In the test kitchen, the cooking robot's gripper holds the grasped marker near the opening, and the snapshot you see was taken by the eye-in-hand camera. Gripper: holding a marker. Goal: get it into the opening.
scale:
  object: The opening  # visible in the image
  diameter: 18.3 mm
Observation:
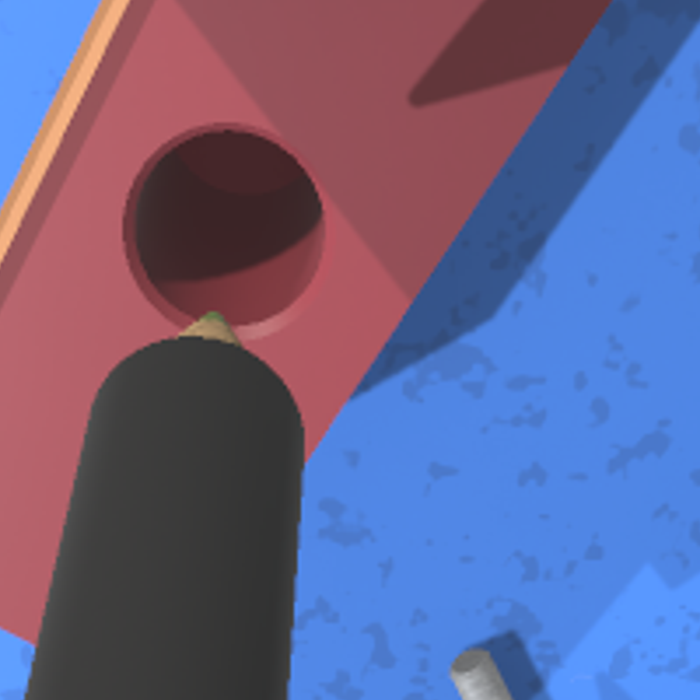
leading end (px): [213, 321]
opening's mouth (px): [228, 236]
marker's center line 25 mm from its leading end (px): [193, 461]
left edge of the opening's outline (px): [133, 219]
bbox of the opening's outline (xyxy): [133, 135, 324, 330]
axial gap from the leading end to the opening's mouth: 20.8 mm
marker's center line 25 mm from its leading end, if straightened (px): [193, 461]
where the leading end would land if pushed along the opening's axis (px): [228, 224]
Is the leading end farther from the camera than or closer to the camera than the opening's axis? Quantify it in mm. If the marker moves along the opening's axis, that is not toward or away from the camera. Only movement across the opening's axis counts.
1.1 mm closer
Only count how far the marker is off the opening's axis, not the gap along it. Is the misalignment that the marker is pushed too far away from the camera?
No
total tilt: 0°
